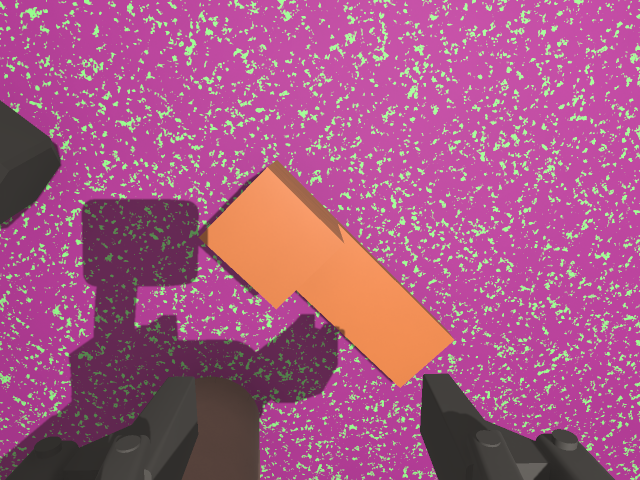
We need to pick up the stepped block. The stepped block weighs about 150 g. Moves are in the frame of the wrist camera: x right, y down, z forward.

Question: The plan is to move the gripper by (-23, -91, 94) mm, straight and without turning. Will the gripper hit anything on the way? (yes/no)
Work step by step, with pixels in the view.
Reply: Path of the gripper's tip: (309, 405) to (265, 138)
Height above the table: 145 mm to 32 mm
Nothing is in the way.
Answer: no

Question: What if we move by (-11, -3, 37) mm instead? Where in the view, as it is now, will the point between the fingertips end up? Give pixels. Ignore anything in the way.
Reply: (280, 359)

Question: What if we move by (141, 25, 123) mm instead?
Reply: (581, 369)

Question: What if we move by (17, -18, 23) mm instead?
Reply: (365, 322)

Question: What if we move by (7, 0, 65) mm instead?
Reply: (330, 347)

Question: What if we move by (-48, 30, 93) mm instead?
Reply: (210, 397)
